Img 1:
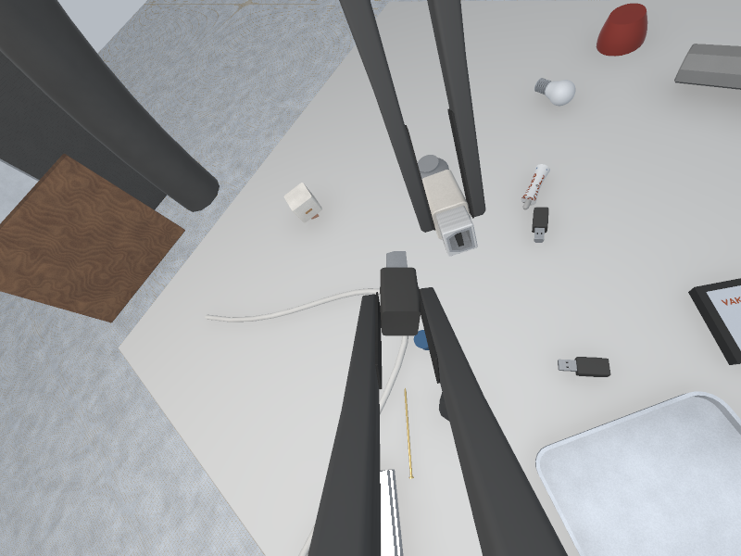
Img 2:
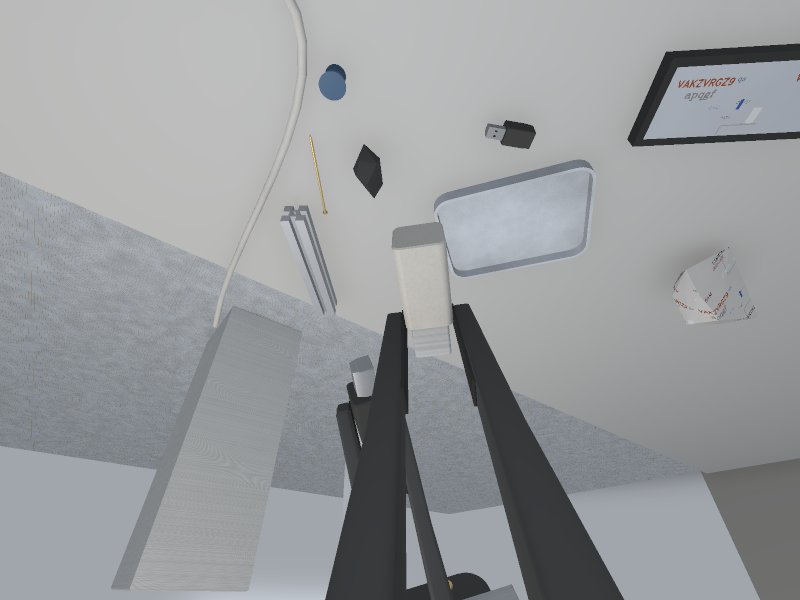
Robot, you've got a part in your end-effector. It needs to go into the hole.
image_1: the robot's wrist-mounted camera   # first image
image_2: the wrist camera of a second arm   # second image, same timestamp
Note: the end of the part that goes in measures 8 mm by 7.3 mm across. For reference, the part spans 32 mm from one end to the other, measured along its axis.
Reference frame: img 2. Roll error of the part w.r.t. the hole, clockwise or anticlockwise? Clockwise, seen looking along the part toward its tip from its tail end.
Clockwise
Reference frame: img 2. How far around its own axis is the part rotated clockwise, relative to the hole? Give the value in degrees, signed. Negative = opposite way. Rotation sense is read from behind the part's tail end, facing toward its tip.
20
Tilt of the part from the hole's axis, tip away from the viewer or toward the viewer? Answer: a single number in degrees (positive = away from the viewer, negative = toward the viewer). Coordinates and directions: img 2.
2
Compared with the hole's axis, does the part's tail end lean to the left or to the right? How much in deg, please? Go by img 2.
4° left
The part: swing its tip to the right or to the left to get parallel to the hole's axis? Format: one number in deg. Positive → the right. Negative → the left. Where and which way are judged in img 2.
-4
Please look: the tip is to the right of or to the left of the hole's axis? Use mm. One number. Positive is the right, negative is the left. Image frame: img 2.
-26
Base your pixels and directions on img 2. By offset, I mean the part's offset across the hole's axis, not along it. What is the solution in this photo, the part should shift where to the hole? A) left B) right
B
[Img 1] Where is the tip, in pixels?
(395, 258)
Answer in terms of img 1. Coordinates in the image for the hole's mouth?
(460, 241)
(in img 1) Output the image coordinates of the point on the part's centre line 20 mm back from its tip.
(398, 295)
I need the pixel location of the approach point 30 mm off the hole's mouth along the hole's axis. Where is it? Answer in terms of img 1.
(484, 298)
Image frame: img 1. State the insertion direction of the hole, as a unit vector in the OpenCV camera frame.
[-0.06, -0.69, 0.72]
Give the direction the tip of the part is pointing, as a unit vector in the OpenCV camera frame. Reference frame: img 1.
[0.01, -0.68, 0.73]
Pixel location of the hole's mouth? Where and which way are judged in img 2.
(432, 344)
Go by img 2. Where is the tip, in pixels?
(360, 364)
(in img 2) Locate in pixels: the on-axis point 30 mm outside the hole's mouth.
(440, 403)
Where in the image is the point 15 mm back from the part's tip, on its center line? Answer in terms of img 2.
(366, 395)
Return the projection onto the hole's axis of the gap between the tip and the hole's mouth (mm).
2
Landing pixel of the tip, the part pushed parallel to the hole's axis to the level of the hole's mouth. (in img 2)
(359, 359)
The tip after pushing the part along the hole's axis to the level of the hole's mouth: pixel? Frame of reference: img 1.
(395, 255)
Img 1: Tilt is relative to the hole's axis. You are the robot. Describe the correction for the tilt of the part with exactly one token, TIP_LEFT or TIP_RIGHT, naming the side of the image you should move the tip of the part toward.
TIP_LEFT
